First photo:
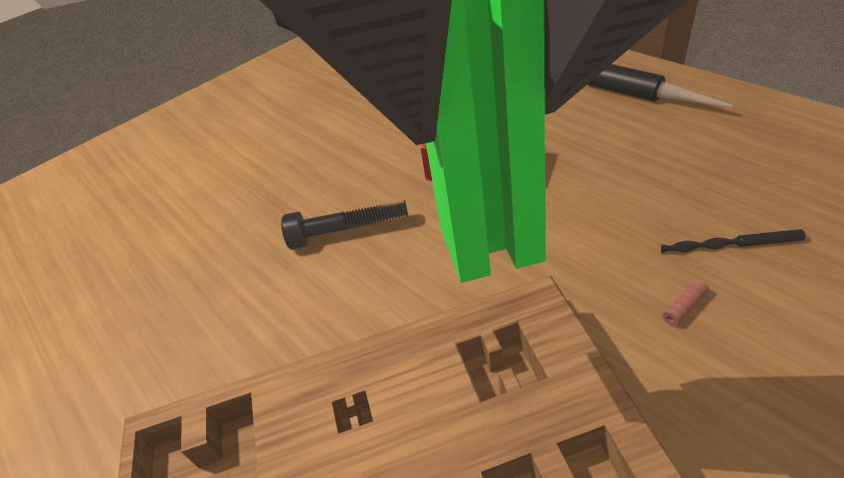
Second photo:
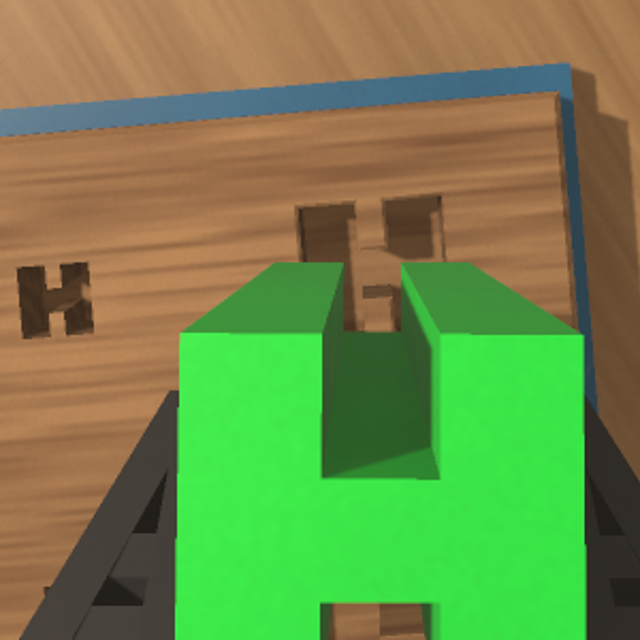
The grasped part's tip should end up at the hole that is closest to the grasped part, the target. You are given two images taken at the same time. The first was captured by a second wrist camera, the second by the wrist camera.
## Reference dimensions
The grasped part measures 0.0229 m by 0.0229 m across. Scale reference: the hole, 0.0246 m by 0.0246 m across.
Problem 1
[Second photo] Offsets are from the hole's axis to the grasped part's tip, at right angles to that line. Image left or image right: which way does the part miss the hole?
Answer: Image left

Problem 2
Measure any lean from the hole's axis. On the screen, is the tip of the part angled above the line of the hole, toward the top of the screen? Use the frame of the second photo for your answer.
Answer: No

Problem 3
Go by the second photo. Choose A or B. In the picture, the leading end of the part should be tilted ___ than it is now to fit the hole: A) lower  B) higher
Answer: B

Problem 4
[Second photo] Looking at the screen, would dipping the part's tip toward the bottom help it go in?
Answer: No

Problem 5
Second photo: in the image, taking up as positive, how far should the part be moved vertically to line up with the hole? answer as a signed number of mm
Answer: +1 mm

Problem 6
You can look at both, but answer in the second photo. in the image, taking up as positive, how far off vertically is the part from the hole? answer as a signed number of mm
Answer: -1 mm

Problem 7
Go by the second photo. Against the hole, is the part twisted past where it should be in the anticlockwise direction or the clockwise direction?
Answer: clockwise

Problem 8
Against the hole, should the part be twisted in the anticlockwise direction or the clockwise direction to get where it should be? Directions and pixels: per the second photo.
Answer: anticlockwise

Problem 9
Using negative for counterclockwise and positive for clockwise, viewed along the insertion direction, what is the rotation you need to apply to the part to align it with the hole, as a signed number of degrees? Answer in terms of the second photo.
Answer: -5°
